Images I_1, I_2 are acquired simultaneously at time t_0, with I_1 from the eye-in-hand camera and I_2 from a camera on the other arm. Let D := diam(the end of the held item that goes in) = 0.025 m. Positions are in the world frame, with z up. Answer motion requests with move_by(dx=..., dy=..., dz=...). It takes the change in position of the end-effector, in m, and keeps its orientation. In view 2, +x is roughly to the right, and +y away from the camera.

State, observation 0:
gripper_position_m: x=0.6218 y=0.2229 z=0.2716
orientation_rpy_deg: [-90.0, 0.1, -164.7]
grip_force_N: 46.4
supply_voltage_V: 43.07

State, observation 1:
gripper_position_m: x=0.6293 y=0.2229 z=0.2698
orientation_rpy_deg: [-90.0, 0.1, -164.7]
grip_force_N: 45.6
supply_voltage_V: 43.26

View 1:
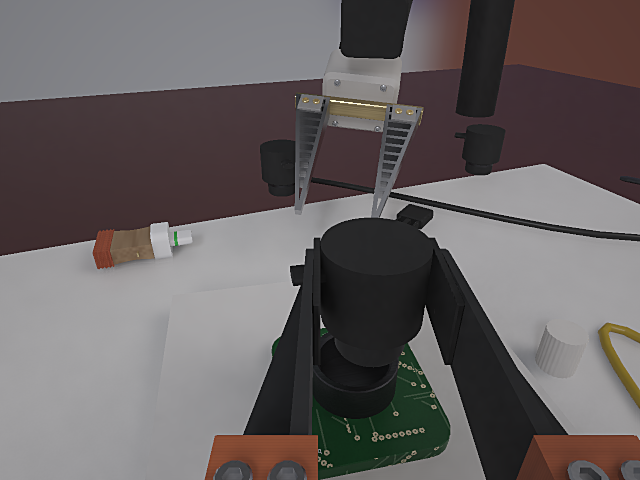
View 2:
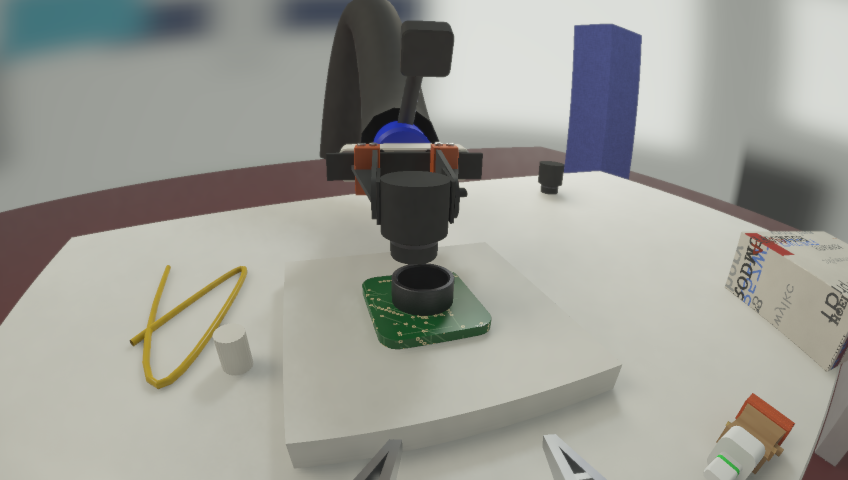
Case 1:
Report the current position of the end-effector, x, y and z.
x=0.6293 y=0.2229 z=0.2698
